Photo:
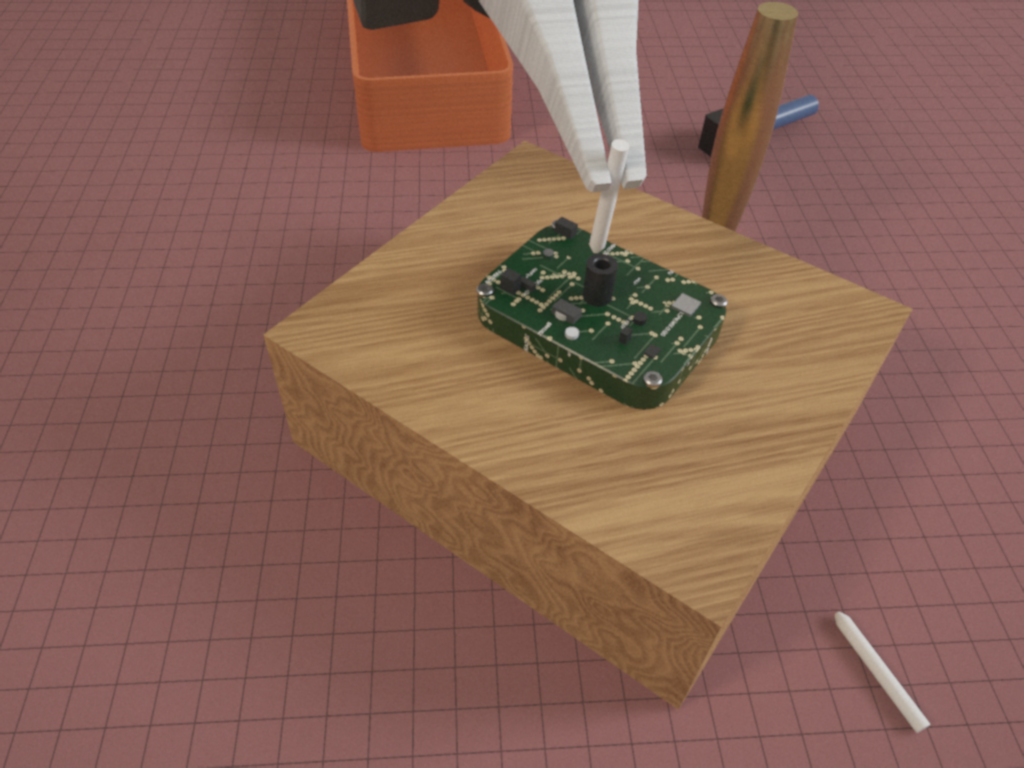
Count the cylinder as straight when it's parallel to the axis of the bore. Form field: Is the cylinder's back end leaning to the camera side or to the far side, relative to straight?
The back end leans 5° to the camera side.
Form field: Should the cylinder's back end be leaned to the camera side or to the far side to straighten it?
The back end should be leaned 5° to the far side.
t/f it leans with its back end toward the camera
true
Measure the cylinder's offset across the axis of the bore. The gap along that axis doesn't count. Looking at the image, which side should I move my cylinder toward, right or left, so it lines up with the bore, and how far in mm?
Right, 3.0 mm
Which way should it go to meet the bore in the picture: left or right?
Right
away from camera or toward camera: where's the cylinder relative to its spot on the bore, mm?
toward camera, 1.9 mm
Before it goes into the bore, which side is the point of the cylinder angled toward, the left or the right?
It's angled toward the left.
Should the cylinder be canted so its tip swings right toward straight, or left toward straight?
Right
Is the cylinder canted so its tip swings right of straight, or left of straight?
Left
